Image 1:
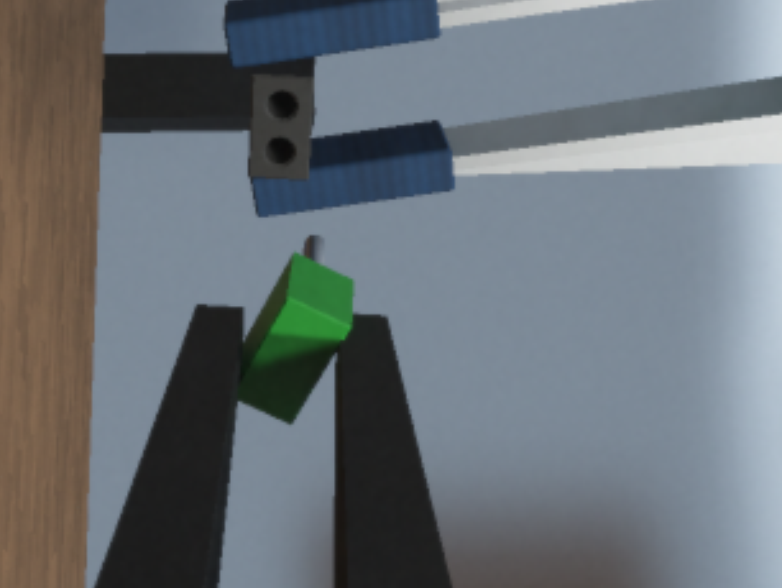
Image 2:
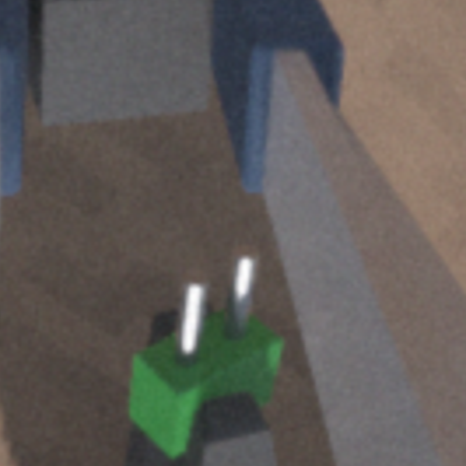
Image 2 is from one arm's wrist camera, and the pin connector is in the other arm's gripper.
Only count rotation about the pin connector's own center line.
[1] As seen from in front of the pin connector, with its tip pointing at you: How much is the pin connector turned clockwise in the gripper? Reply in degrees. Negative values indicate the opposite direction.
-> -23

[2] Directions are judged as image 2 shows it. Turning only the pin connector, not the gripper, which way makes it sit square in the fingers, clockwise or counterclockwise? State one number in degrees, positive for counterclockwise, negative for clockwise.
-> -23

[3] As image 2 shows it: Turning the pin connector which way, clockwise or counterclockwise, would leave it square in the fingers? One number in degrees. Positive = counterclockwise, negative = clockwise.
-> -23
